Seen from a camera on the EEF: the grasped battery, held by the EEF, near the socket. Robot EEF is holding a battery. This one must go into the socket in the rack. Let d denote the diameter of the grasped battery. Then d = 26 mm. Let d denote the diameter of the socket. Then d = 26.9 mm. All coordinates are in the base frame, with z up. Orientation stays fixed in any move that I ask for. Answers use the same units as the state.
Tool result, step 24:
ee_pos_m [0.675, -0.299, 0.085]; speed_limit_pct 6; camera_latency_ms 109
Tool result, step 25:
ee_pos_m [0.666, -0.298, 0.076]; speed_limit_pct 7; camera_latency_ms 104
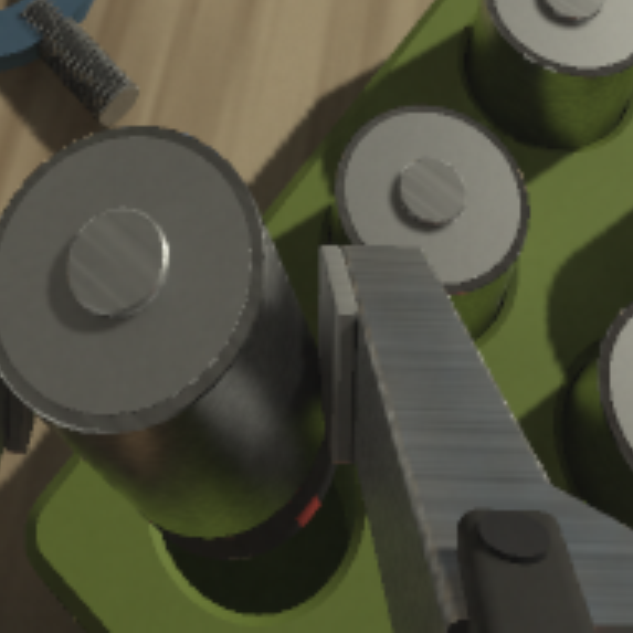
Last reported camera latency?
104 ms
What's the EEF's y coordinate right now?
-0.298
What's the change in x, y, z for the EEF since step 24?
[-0.009, 0.001, -0.009]
